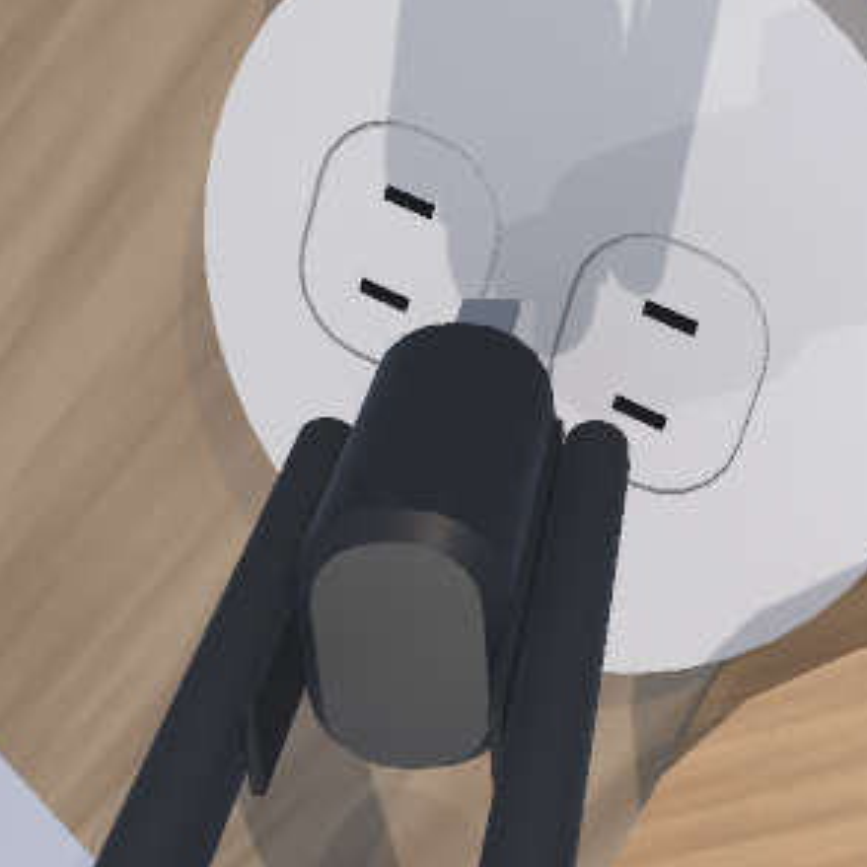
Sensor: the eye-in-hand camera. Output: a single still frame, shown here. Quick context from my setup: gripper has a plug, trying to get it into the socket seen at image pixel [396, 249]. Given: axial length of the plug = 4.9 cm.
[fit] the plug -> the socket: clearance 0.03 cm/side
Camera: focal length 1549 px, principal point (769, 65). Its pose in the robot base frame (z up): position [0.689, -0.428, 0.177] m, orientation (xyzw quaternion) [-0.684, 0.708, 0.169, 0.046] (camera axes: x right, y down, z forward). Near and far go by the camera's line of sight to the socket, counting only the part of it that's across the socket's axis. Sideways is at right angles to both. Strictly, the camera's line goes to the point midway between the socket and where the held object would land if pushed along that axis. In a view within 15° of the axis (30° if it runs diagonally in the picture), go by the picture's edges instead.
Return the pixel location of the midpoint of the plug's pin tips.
(495, 350)
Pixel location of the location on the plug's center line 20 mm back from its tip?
(463, 455)
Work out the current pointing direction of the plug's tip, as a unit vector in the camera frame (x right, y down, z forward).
[0.00, -0.38, 0.93]
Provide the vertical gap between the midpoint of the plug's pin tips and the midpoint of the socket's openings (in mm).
5.5 mm
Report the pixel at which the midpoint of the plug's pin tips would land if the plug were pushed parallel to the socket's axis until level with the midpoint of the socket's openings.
(516, 334)
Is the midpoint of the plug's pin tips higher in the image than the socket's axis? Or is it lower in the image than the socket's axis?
lower
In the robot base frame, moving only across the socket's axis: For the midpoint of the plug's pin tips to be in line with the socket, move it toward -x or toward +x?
+x
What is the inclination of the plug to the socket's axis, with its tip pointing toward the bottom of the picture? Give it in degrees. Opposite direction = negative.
-19
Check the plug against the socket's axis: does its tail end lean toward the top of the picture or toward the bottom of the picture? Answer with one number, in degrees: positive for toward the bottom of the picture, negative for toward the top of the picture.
19
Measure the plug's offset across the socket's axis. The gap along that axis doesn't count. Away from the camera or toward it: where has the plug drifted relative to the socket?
Toward it
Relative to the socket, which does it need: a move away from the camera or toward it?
away
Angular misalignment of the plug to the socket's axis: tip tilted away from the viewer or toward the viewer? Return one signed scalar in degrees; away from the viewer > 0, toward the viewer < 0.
8
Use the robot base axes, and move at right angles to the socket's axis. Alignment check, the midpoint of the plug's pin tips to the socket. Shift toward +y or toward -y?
+y
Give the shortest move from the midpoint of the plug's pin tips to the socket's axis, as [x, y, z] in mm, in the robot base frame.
[10.0, 15.0, 0.0]
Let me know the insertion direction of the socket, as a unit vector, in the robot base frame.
[0.00, 0.00, -1.00]
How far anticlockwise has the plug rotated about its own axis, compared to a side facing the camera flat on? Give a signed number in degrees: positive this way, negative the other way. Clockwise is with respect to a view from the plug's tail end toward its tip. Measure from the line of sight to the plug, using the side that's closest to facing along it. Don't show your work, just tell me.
17
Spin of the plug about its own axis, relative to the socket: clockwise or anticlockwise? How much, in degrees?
anticlockwise, 16 deg
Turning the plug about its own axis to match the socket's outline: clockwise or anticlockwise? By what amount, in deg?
clockwise, 16 deg
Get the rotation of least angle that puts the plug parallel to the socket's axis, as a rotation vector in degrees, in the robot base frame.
[-16, 13, 0]
